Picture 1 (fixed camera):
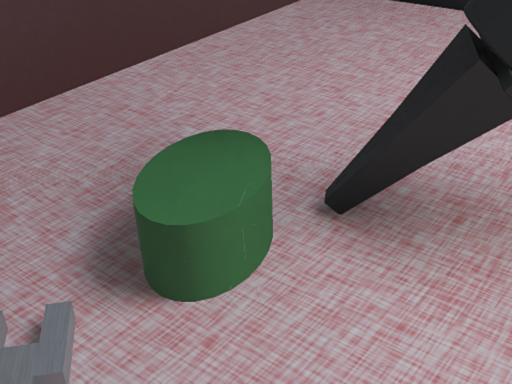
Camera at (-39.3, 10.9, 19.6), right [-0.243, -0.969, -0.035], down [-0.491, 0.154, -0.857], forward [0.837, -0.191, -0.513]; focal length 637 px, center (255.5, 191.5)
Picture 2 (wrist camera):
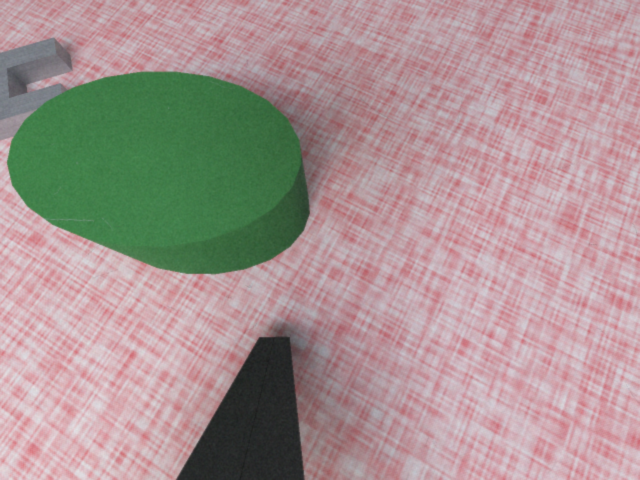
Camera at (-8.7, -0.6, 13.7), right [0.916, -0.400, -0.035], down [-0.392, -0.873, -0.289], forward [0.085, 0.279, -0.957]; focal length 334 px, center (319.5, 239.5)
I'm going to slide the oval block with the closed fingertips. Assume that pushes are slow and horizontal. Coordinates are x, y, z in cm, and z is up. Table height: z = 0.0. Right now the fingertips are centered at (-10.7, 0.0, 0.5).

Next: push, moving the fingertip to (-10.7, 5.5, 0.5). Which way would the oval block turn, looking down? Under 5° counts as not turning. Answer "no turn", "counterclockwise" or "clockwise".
counterclockwise
